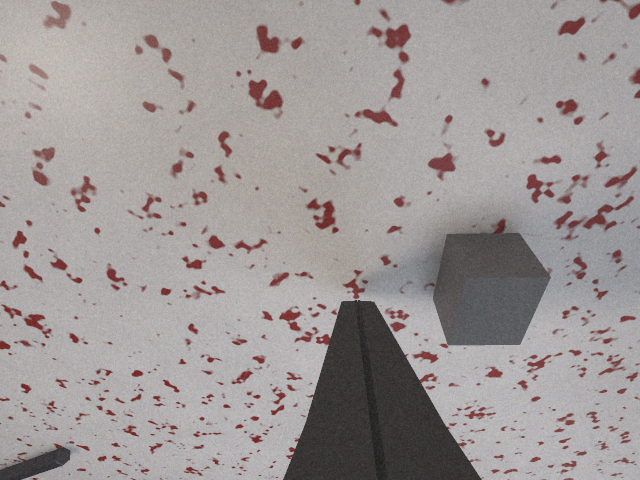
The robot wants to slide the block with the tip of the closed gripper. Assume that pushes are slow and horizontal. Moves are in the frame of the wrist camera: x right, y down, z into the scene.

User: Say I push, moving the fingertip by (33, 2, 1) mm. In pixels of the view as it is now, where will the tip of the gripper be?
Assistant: (462, 313)

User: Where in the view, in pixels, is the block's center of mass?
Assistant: (483, 289)

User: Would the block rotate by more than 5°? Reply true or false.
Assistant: true
